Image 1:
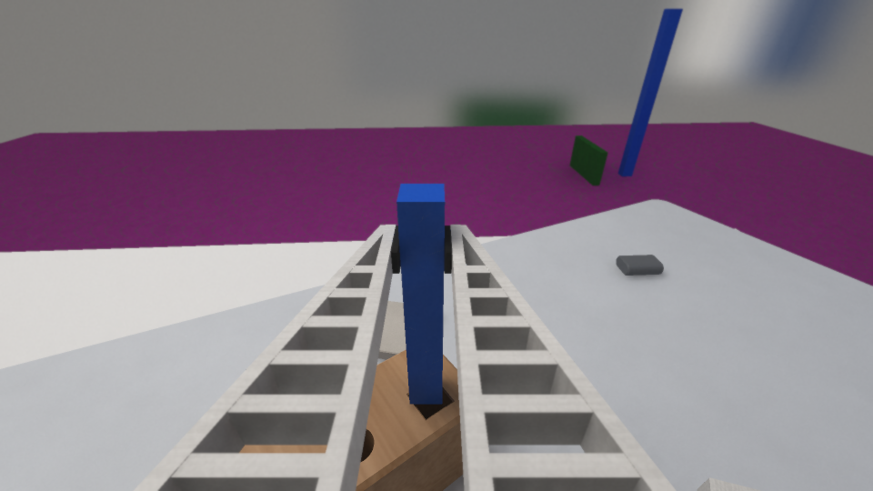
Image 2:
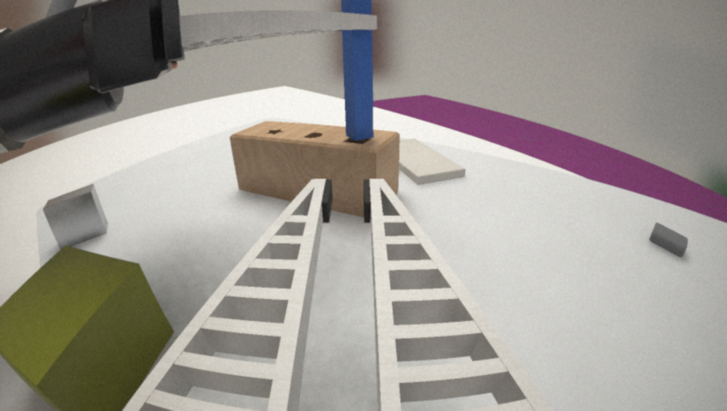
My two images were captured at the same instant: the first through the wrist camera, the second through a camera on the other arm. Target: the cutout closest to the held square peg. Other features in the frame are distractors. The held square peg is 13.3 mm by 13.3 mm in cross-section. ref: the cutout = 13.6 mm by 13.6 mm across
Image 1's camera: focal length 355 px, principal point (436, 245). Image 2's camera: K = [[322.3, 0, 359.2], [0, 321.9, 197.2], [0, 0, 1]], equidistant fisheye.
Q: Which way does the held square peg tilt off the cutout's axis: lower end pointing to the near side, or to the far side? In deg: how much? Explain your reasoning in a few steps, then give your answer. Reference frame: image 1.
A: If it were straight, the held square peg would be seen about 36° from end-on
It's seen about 36° from end-on
Its rear end leans 36 - 36 = 0°
Answer: 0°
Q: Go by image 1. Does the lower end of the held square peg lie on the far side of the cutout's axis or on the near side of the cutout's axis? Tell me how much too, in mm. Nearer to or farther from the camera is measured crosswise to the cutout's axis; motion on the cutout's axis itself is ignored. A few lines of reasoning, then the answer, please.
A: Image 1: lower end at (426, 389), cutout at (430, 397)
Image 2: lower end at (359, 136), cutout at (357, 139)
Let g be the gap along the axis, d the offset away from image 1's camera, and s the offset to the right in image 1
s ≈ -1.6 mm
In image 1 it looks 3.1 mm out along the axis: 0.57 g + 0.82 d + 0.01 s = 3.1
In image 2 it looks 2.1 mm out along the axis: 0.96 g + 0.15 d - 0.25 s = 2.1
Solving: g = 1.3 mm, d = 2.9 mm
Answer: far side, 2.9 mm
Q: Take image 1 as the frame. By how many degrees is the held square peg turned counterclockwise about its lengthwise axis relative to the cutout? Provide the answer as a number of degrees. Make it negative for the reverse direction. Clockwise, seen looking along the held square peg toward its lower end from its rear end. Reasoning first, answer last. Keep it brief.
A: Across its lower end, its midline runs from (410, 389) to (441, 389)
Matched to the cutout, that would run from (413, 398) to (438, 382)
So it's rolled about 36° clockwise
Answer: -36
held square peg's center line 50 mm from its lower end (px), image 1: (424, 299)
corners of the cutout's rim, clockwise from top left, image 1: (408, 394), (434, 378), (452, 400), (425, 418)
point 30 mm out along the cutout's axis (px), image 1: (429, 348)
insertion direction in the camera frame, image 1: [0.00, 0.85, 0.53]
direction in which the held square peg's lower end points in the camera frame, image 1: [0.00, 0.85, 0.53]
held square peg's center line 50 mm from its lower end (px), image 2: (357, 59)
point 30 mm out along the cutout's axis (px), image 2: (356, 94)
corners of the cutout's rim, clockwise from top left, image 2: (343, 141), (352, 136), (370, 138), (362, 143)
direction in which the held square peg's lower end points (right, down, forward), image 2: [0.02, 0.89, 0.46]
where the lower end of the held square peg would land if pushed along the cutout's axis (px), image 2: (359, 138)
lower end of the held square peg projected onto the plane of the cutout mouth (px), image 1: (426, 392)
